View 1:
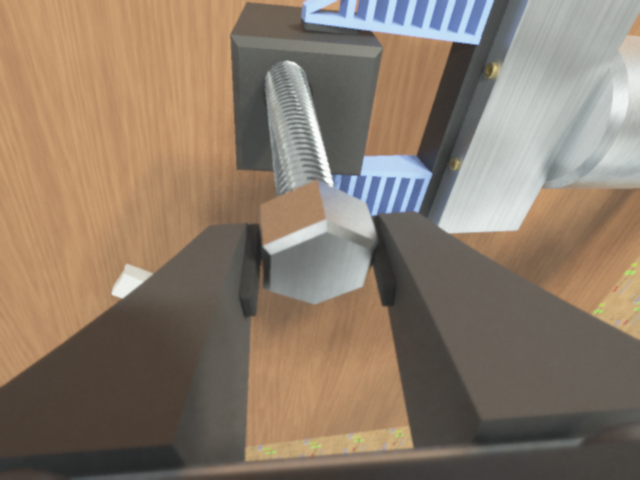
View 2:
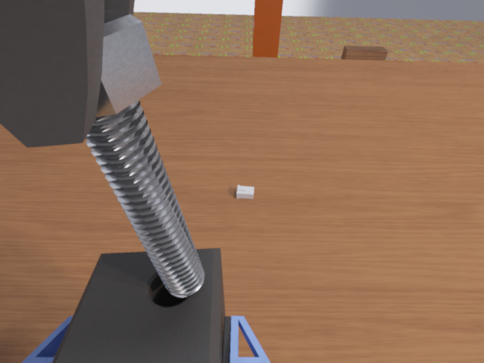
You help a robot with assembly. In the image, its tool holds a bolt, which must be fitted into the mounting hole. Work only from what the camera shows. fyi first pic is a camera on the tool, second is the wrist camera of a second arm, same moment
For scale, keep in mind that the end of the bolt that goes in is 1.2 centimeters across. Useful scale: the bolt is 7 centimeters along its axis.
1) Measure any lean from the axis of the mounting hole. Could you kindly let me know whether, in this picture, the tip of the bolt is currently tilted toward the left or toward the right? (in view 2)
The tip is tilted toward the right.
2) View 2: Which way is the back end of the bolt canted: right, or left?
It's canted left.
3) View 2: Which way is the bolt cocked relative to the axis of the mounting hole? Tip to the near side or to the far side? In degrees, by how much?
3.3° to the far side
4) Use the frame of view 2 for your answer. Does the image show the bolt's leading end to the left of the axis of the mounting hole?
No
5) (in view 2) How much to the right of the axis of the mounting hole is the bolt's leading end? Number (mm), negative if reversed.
5
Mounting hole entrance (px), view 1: [287, 95]
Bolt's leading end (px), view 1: [285, 80]
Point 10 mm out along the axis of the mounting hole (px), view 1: [287, 108]
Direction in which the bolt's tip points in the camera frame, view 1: [-0.14, -0.72, 0.68]
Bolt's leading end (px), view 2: [186, 280]
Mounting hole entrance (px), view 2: [170, 285]
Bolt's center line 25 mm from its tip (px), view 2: [160, 225]
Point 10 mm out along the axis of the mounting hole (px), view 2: [165, 262]
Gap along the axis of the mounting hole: 1 mm
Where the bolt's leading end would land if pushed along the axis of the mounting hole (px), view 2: [186, 282]
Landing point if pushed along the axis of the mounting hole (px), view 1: [285, 79]
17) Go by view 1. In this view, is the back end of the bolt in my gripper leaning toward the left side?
No
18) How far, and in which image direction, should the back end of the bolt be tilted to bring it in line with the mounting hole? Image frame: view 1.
5.4° to the left
